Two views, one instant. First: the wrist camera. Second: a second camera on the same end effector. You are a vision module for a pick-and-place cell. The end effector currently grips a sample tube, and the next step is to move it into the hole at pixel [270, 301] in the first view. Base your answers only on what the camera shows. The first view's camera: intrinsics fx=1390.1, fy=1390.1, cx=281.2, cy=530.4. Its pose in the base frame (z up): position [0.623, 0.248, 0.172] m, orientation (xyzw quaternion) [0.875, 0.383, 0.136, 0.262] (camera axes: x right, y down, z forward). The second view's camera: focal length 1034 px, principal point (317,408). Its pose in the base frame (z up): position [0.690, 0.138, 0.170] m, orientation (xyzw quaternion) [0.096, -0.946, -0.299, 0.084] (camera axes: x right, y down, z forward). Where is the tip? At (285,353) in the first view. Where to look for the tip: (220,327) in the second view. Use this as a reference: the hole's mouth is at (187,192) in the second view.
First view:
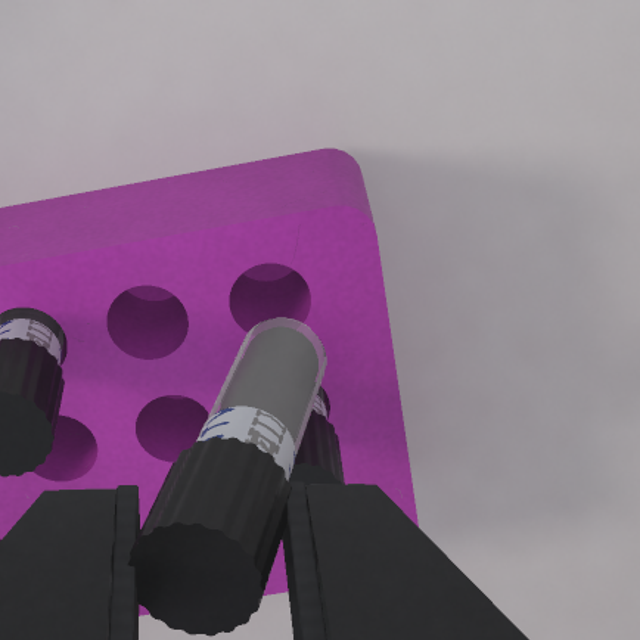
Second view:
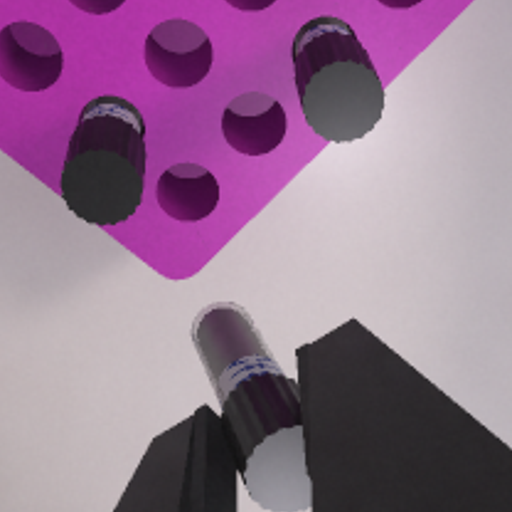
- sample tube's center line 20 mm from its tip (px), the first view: (243,457)
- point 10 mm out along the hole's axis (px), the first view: (272,339)
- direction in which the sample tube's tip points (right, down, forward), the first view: [0.18, -0.56, 0.81]
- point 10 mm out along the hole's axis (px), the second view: (187,221)
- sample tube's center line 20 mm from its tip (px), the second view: (254,393)
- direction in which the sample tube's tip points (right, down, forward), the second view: [-0.28, -0.45, 0.85]
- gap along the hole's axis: 0.0292 m
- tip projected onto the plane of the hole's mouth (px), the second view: (216,232)
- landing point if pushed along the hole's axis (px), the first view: (275,238)
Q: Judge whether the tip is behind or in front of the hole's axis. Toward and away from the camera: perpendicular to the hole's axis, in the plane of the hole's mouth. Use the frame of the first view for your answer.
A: in front
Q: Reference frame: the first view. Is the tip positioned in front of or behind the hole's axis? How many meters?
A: in front, 0.0079 m
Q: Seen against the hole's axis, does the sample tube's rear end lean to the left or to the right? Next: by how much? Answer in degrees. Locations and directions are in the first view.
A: left, 12.7°
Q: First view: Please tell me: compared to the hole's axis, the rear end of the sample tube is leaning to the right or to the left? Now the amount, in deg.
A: left, 12.7°
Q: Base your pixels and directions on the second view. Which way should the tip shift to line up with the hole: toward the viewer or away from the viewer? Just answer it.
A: toward
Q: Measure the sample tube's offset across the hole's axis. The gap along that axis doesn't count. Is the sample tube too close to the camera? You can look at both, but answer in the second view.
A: No.
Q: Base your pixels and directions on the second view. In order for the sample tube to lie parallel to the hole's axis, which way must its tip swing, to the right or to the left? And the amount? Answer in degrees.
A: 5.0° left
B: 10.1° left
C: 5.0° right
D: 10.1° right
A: D
